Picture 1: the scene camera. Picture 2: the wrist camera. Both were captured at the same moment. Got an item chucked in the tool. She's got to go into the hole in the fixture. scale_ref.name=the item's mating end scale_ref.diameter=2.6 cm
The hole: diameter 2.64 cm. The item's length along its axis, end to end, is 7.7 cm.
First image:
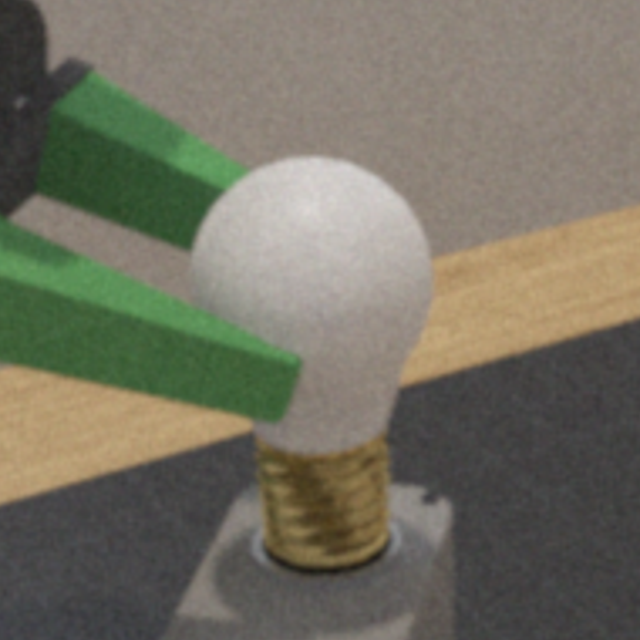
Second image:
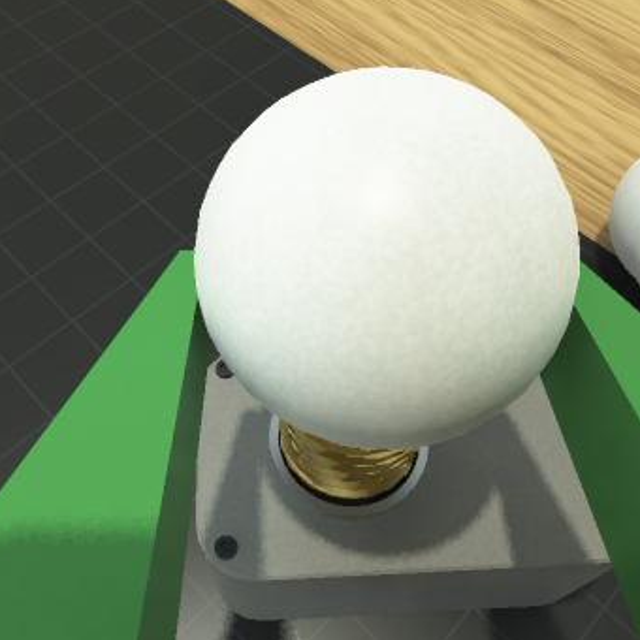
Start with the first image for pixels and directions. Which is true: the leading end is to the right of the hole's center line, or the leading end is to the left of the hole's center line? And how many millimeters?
0 mm
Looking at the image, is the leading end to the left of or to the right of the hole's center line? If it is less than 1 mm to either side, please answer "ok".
ok
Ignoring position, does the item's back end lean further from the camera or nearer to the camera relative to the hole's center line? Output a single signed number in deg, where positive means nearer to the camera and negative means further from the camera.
0
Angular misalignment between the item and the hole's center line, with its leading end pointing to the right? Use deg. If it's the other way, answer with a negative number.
0
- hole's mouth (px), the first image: (326, 540)
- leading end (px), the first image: (326, 535)
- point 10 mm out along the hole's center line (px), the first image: (324, 497)
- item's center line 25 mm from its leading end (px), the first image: (320, 424)
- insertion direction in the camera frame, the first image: [0.03, 0.81, 0.59]
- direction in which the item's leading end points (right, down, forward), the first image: [0.02, 0.81, 0.58]
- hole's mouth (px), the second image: (348, 436)
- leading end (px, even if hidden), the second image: (348, 433)
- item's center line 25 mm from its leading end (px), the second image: (359, 371)
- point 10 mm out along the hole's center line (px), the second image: (352, 414)
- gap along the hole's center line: 1 mm
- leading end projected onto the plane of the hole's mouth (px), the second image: (348, 435)
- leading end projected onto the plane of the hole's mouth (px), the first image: (327, 540)
